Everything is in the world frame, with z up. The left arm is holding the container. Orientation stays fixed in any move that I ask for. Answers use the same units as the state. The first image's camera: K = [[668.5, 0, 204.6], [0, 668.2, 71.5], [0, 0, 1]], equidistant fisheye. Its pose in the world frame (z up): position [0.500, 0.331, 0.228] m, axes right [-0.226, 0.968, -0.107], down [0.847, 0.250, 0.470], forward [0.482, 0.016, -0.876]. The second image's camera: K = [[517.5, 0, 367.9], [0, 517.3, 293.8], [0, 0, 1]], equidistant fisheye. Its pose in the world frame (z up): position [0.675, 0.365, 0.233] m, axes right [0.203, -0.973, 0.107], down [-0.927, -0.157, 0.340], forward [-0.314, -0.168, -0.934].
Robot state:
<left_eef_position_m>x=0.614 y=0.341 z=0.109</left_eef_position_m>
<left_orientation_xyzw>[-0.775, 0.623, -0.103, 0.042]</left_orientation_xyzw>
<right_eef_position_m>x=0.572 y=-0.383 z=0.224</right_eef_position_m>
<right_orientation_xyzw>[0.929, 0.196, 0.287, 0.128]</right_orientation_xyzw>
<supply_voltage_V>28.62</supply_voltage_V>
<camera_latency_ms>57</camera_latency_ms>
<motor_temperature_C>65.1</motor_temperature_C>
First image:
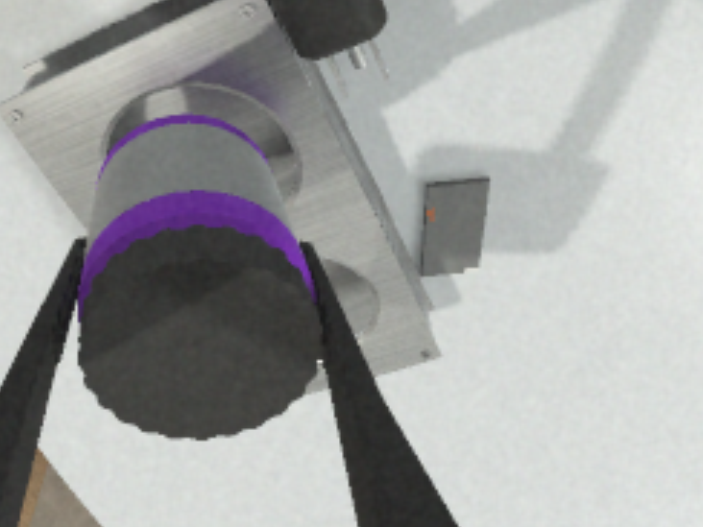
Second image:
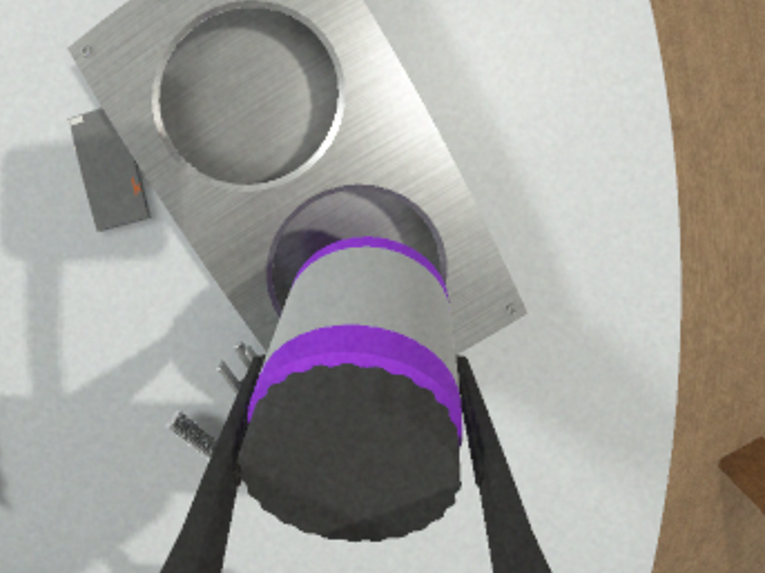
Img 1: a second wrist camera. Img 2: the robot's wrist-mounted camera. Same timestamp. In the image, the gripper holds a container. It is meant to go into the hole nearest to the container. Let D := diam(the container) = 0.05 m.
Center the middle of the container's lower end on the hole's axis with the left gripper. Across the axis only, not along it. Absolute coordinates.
x=0.618 y=0.344 z=0.109

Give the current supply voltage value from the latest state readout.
28.62 V
